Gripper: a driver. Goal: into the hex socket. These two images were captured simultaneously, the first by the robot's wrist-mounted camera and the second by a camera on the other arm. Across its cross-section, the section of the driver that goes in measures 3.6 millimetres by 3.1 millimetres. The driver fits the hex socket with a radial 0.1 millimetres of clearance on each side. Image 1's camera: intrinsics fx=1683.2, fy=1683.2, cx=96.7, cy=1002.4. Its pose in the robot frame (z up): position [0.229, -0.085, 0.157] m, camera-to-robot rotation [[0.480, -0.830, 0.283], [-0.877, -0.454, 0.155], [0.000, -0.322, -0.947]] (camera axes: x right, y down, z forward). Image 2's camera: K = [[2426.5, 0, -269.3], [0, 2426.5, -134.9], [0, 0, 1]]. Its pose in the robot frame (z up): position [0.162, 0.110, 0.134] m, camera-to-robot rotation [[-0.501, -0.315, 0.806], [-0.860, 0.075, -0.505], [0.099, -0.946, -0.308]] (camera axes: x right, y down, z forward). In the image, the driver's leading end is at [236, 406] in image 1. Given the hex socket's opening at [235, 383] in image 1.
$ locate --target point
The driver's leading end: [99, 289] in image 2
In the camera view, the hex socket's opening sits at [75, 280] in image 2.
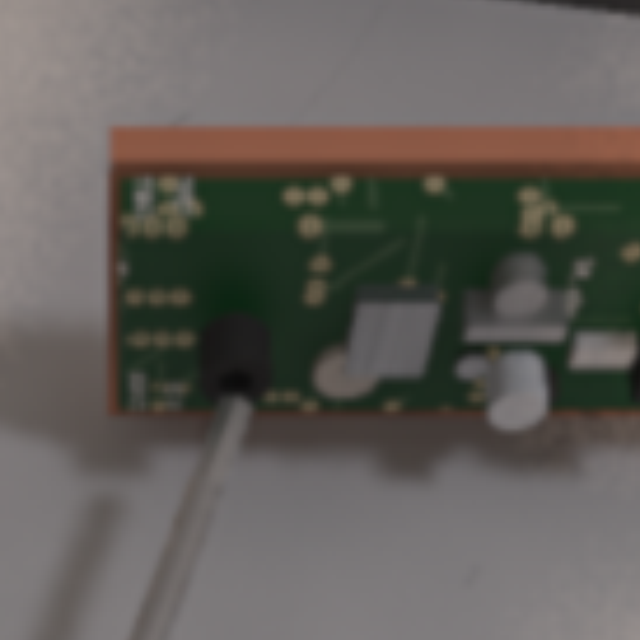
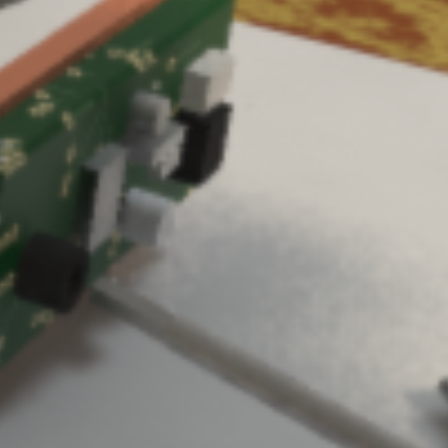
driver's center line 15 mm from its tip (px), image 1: [189, 531]
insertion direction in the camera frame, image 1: [0.00, -0.95, 0.32]
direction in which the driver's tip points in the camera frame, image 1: [0.32, -0.90, 0.30]
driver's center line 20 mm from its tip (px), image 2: [252, 376]
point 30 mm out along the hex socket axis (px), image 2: [357, 379]
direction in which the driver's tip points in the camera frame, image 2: [-0.64, -0.30, 0.71]
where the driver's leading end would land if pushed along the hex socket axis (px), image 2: [75, 281]
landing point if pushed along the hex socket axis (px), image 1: [236, 384]
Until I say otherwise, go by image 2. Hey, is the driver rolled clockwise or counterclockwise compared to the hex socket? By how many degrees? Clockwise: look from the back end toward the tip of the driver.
Unclear from this view: probably between 9 degrees clockwise and 24 degrees counterclockwise. A closer look or another angle would help.
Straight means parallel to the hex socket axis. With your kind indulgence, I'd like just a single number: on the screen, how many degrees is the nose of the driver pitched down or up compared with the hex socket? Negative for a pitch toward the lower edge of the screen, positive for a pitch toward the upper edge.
+9°
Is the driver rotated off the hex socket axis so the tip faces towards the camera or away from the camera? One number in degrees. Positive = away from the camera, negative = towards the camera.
17
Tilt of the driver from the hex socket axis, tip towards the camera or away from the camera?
away
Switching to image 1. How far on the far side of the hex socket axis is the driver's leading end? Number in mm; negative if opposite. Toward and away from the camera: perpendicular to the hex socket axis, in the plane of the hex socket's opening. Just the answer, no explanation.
0.1
